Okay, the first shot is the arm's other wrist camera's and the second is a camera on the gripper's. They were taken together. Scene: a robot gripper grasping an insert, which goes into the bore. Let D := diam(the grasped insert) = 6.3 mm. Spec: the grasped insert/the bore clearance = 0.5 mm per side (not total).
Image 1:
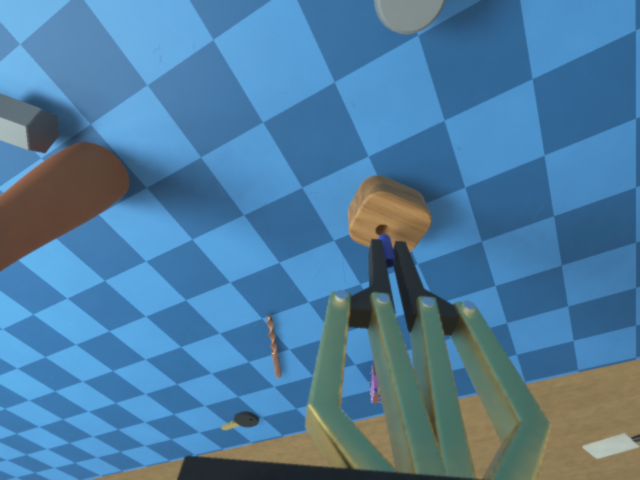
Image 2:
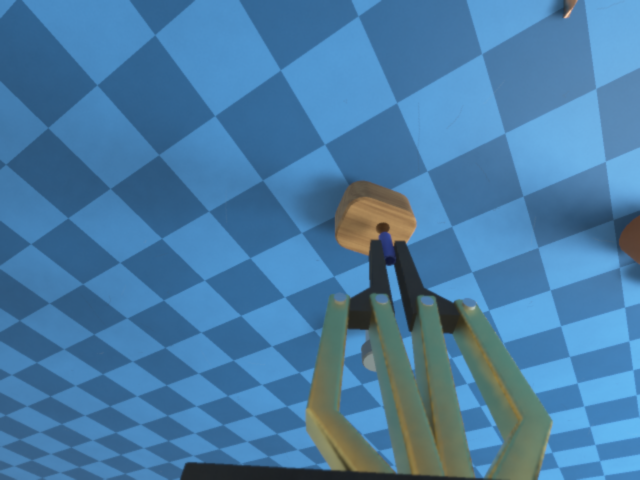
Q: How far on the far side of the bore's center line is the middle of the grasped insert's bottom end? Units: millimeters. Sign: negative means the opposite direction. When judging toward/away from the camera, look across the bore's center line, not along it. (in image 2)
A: 0.0
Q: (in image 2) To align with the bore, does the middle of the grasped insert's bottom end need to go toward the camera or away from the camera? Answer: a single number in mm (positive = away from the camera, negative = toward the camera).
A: 0.0
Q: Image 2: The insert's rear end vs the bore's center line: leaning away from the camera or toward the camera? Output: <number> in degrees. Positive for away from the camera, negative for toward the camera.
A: 0
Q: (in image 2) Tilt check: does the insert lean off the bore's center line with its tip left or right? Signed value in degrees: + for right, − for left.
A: 0
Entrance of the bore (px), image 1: (382, 230)
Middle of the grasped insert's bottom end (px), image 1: (384, 239)
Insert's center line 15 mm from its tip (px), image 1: (388, 257)
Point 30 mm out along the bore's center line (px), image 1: (389, 266)
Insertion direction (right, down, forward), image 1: [0.04, -0.57, 0.82]
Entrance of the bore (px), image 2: (382, 228)
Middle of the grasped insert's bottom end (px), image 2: (384, 237)
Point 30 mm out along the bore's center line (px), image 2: (390, 264)
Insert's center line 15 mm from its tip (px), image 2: (388, 255)
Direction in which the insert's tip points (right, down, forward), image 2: [0.04, -0.57, 0.82]
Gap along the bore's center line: 8.5 mm
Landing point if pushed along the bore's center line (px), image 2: (382, 228)
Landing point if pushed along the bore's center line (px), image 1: (382, 230)
